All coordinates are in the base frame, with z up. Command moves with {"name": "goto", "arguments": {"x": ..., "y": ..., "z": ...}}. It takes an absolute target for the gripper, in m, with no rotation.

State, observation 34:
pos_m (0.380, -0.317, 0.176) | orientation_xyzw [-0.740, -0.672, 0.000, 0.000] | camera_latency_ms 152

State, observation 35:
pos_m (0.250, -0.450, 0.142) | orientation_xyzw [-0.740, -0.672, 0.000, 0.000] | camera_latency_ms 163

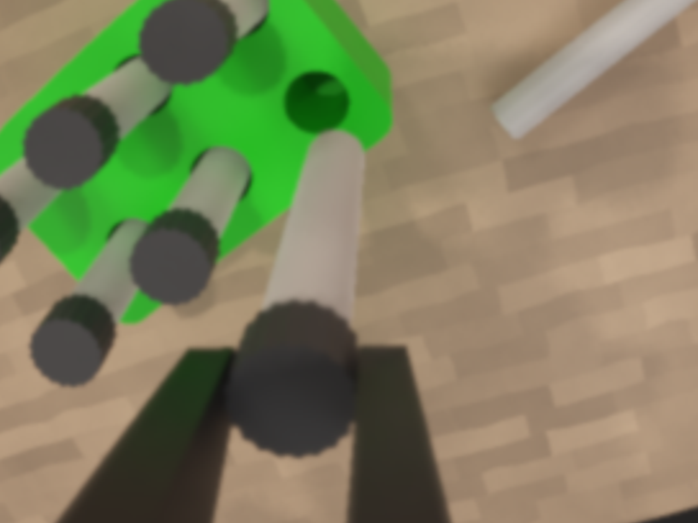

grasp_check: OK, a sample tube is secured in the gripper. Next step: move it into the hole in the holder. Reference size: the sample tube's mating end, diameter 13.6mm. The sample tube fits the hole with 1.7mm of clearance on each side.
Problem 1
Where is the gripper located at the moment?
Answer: (0.250, -0.450, 0.142)
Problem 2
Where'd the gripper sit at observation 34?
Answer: (0.380, -0.317, 0.176)
